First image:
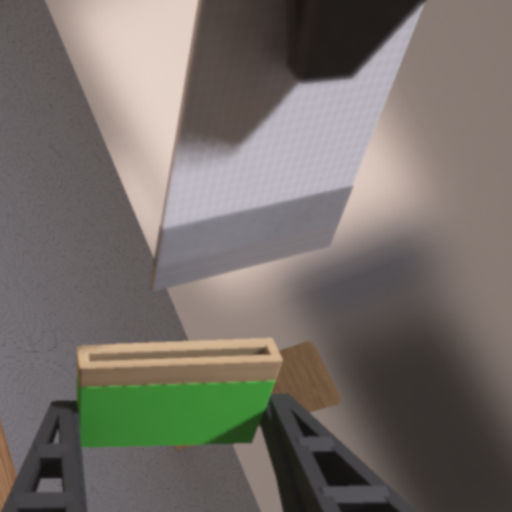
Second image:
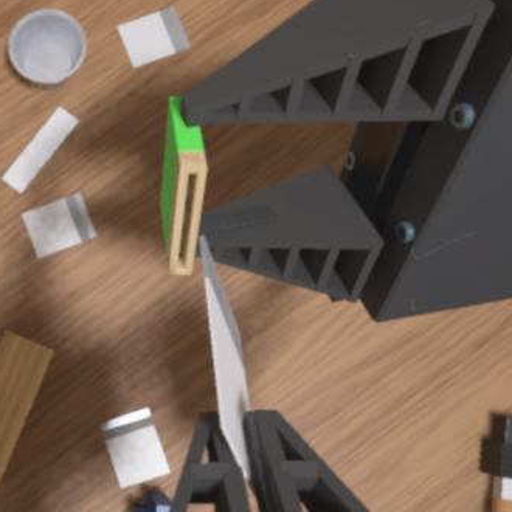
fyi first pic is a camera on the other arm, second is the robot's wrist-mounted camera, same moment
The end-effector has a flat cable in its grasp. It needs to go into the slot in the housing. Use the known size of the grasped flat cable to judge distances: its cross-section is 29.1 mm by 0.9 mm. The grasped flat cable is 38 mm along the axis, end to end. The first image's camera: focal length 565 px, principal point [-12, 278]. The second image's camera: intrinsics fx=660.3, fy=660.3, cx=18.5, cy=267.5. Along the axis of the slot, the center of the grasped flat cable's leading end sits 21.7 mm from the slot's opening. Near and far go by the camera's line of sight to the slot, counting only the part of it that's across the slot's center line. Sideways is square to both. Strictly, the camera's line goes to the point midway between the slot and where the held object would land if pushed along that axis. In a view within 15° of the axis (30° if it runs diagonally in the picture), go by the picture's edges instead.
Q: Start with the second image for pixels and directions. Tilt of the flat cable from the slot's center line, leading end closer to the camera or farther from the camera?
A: Farther
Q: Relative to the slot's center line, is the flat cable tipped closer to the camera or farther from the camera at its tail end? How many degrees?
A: 3° closer
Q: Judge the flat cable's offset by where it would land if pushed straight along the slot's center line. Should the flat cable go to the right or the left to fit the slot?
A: It should go to the left.
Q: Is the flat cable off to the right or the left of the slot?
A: It's off to the right.
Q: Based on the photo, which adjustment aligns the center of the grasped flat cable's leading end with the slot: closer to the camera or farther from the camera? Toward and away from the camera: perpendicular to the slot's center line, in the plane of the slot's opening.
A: Farther
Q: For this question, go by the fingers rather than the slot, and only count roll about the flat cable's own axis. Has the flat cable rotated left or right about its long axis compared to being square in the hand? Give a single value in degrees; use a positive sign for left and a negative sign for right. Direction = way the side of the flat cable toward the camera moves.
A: 19
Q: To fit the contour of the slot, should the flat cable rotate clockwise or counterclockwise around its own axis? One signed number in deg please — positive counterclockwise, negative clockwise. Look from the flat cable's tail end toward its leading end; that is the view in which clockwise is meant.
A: -20
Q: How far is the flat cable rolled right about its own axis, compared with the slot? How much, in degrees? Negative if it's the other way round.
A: -20
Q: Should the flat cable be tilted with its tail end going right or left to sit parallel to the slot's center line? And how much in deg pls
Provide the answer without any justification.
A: 2° right
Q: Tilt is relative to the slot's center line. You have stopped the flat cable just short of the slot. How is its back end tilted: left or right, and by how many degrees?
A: Left, 2°
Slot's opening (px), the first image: [176, 353]
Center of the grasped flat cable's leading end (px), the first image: [242, 266]
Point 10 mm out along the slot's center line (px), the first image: [184, 310]
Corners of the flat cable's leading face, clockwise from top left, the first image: [151, 287], [323, 244], [327, 247], [155, 291]
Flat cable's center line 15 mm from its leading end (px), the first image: [270, 169]
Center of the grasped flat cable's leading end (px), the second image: [220, 287]
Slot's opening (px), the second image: [186, 225]
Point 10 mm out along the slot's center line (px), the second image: [191, 260]
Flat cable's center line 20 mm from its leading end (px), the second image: [232, 375]
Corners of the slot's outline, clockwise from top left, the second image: [188, 174], [197, 174], [184, 269], [176, 270]
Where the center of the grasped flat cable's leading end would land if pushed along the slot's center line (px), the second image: [206, 206]
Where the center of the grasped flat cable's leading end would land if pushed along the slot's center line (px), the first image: [216, 368]
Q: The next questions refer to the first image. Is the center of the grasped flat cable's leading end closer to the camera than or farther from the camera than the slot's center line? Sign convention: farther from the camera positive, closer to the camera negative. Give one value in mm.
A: -1.2
